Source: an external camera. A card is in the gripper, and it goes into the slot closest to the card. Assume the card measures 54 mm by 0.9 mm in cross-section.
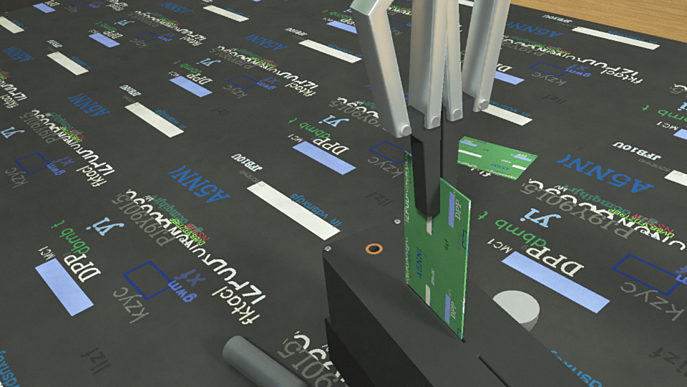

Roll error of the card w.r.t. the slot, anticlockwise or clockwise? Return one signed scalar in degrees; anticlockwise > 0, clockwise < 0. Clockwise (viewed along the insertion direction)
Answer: -0.3
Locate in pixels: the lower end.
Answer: [431, 308]
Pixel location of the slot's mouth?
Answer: [434, 310]
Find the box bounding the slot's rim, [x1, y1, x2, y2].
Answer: [407, 283, 464, 340]
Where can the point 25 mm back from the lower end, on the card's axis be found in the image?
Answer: [432, 273]
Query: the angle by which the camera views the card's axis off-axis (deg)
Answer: 47.0
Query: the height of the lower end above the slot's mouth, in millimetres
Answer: 2
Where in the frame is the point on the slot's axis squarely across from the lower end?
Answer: [434, 307]
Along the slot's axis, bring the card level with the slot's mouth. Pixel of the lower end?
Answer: [431, 311]
